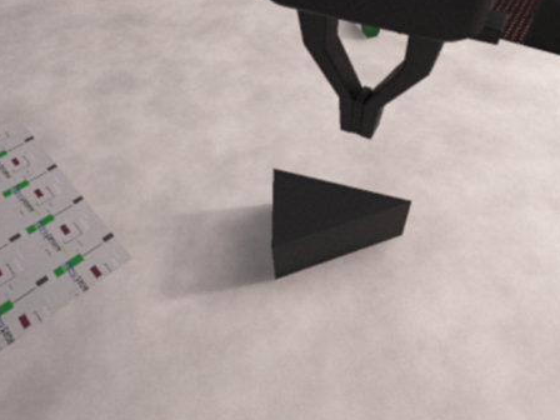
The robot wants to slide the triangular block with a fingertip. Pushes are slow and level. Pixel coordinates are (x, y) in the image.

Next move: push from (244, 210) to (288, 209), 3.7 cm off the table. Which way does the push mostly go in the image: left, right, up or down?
right

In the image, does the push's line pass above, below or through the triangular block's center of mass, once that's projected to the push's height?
Through it

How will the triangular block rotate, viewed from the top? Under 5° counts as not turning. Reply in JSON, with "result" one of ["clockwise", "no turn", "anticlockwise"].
{"result": "no turn"}
